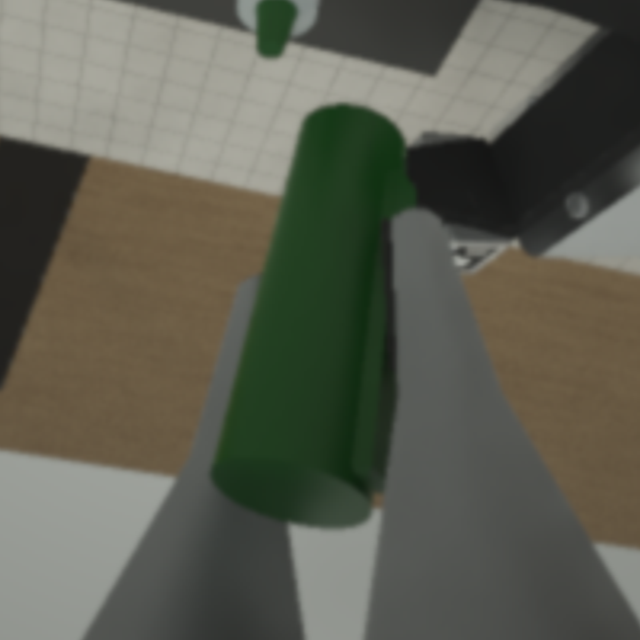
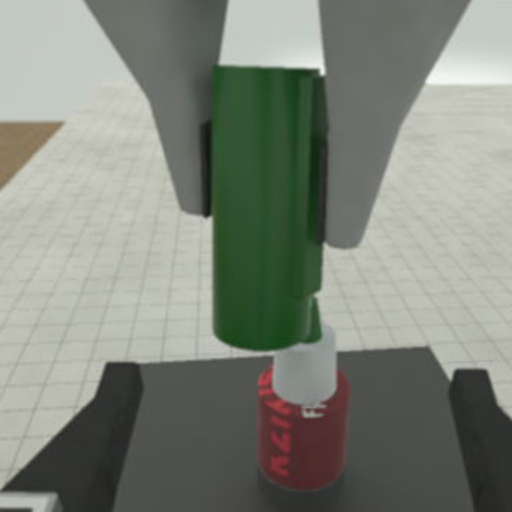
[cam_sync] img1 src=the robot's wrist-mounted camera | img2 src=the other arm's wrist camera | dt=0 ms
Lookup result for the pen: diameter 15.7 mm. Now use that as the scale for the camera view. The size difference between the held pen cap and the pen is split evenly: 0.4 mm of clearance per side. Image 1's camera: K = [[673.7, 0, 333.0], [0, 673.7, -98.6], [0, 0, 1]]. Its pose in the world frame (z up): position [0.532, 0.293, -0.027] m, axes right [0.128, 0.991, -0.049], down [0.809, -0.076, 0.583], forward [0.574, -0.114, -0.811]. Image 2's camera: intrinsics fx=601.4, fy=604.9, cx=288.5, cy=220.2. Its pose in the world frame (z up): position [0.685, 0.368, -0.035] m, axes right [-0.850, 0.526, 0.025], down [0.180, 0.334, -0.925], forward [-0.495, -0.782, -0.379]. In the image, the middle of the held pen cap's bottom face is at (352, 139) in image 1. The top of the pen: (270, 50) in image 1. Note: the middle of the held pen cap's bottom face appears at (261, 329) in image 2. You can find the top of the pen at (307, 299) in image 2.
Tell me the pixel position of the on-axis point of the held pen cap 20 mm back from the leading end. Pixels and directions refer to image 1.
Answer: (333, 247)
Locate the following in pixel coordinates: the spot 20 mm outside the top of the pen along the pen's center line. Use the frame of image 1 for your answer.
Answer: (252, 156)
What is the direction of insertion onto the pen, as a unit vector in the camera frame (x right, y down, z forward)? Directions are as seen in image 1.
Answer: [0.05, -0.58, 0.81]
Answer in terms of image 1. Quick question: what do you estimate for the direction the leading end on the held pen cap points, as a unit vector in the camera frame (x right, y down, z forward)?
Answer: [0.17, -0.53, 0.83]
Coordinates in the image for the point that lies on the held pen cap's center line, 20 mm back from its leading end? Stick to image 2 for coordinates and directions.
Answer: (263, 230)
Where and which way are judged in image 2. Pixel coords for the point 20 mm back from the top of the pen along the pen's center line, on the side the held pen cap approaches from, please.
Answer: (311, 218)
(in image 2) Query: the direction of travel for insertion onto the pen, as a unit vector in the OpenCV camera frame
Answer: [-0.02, 0.93, 0.38]
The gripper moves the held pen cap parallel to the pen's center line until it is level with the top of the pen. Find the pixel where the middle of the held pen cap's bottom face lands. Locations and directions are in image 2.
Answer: (261, 349)
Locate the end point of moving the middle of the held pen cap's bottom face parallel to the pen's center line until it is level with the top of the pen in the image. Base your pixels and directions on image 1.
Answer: (352, 118)
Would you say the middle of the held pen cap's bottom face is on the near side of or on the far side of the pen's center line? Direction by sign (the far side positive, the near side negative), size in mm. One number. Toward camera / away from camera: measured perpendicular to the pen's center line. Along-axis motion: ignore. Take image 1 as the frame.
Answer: 16.1
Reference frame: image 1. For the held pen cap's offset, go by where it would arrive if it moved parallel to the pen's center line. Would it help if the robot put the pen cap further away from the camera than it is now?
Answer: No
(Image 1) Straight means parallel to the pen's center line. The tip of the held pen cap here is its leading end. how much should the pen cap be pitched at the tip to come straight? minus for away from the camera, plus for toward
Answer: +2.9°
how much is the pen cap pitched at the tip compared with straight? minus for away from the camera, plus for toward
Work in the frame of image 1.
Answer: -2.9°
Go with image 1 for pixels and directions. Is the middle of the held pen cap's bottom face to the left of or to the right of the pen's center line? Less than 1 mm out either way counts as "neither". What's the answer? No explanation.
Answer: right
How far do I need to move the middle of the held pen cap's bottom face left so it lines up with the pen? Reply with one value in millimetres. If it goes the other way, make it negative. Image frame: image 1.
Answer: 15.4
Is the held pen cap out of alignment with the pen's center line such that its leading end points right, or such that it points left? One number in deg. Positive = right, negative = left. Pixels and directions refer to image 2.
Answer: -0.2
